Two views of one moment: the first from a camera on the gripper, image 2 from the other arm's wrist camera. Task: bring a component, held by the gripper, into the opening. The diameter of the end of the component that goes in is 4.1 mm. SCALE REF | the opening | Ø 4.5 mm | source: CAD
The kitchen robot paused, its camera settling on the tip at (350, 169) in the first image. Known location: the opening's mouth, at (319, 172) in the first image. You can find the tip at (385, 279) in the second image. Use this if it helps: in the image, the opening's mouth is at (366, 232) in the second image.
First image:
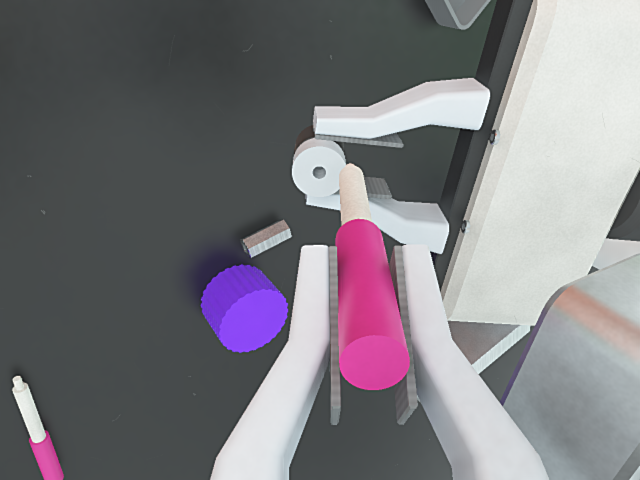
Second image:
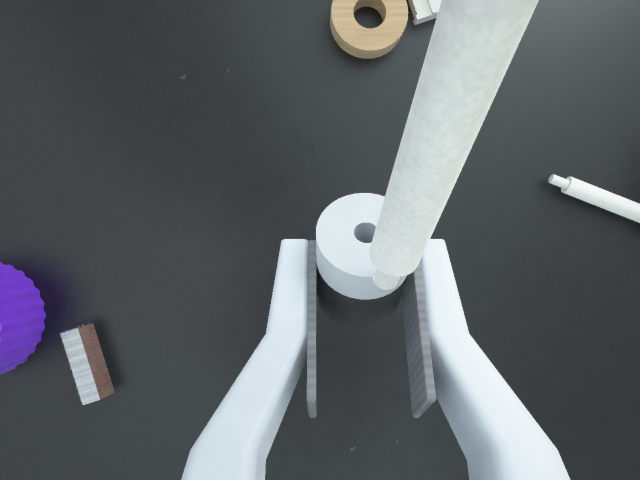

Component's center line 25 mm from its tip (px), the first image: (353, 198)
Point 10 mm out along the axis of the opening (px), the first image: (319, 185)
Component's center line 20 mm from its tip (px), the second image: (413, 202)
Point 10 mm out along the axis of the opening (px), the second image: (371, 197)
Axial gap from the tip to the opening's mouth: 0.5 mm
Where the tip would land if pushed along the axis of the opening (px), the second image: (384, 281)
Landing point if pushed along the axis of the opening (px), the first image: (350, 168)

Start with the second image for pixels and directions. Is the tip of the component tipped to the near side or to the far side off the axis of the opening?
Near side

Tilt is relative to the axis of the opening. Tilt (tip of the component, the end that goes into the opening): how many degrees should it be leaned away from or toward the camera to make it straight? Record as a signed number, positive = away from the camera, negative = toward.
2°

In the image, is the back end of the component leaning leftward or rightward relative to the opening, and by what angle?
Rightward, 4°

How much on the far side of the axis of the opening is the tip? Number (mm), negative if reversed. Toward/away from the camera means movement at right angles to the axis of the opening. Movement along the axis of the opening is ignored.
-9.0

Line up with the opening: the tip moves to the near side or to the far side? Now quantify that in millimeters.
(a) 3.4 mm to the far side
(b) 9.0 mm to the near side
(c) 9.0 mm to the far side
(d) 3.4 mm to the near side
c
